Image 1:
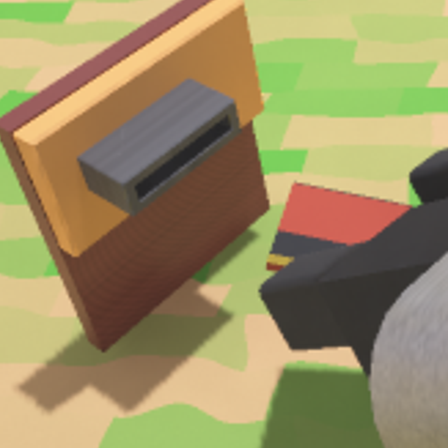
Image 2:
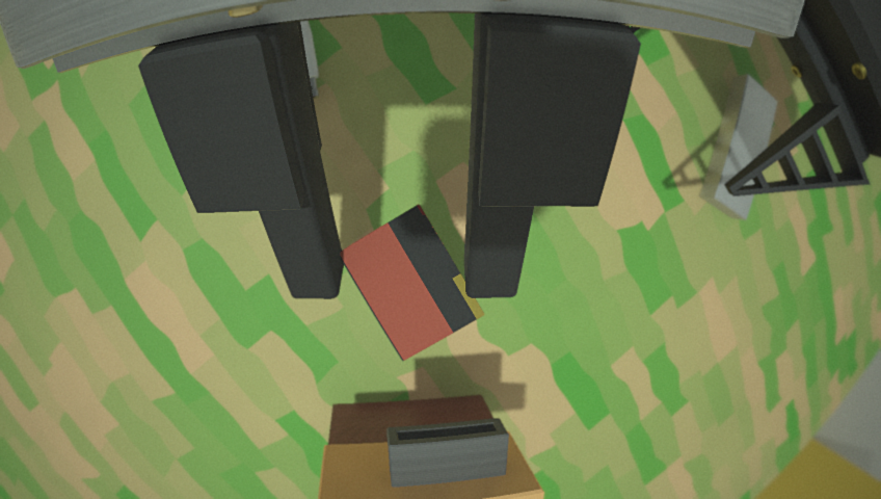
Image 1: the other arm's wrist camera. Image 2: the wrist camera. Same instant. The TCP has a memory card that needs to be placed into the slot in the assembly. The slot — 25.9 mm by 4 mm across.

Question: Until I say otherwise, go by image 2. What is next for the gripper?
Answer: Swing the memory card's back end 30° to the right and 8° nearer to the camera, pivoting on its leading end. Turn it 9° anticlockwise, as seen from its back end. Move the memory card 0.9 mm to the right and 5.1 mm nearer to the camera. Then push it straight in.

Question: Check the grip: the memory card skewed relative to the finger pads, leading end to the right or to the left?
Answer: right
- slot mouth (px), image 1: (186, 156)
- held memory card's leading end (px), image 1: (279, 223)
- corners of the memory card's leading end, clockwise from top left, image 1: (293, 181), (292, 189), (265, 269), (266, 261)
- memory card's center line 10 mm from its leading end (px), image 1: (330, 234)
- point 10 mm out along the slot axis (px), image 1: (220, 175)
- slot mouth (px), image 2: (447, 431)
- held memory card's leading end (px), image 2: (443, 338)
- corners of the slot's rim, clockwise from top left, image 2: (397, 431), (492, 422), (496, 430), (398, 439)
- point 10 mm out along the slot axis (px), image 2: (447, 398)
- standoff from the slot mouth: 24.8 mm
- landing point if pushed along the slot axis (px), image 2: (443, 421)
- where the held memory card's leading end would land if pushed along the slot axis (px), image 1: (191, 175)

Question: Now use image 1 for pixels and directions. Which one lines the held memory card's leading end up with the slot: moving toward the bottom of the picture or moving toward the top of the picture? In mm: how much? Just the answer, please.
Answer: up, 2.8 mm
